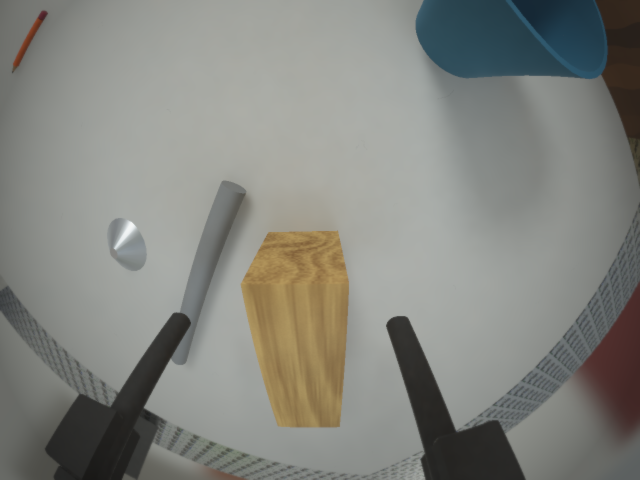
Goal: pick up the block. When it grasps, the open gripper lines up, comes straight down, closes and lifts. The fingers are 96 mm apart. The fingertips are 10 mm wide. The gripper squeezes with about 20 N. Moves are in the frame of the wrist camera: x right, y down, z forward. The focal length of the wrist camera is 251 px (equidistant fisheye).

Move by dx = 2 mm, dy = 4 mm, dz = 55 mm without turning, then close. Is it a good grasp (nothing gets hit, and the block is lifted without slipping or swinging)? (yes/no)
yes

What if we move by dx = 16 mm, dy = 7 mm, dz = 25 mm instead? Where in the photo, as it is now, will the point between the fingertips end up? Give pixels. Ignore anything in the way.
(317, 323)

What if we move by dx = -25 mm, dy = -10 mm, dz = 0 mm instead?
(231, 302)

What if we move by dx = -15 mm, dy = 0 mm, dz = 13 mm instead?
(258, 316)

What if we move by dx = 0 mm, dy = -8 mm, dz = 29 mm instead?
(290, 295)

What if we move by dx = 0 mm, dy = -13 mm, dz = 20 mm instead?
(287, 289)

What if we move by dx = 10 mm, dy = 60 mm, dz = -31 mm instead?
(304, 463)

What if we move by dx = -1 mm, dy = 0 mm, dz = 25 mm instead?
(288, 310)

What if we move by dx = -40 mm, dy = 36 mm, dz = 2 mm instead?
(215, 380)
